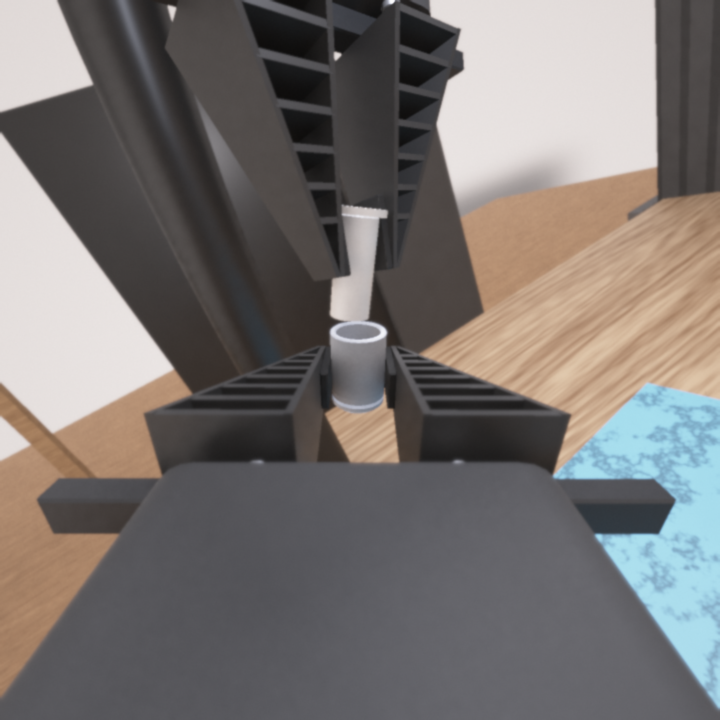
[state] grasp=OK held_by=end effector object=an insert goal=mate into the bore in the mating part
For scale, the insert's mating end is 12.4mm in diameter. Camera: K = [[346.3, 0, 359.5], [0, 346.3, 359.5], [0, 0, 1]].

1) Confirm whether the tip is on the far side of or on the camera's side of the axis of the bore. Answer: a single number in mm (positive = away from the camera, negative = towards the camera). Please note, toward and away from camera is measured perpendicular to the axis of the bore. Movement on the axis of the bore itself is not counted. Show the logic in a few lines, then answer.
Tip at [349, 315], bore at [358, 330]
Gap along the axis ≈ 3.6 mm
Pushed straight in, it lands at [349, 325]
Its miss has a component of 4.6 px away from the camera
Scale that way ≈ 1.1 px/mm
Offset = 4.6 / 1.1 = 4.2 mm
Answer: 4.2

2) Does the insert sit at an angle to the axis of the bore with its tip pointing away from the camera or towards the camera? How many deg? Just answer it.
Towards, 2°

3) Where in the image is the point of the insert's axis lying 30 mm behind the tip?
[358, 216]

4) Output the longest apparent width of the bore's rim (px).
45 px

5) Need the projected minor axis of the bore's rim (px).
16 px

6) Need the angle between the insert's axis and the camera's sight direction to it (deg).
73°

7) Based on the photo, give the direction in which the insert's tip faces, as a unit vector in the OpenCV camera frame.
[-0.10, 0.91, 0.40]
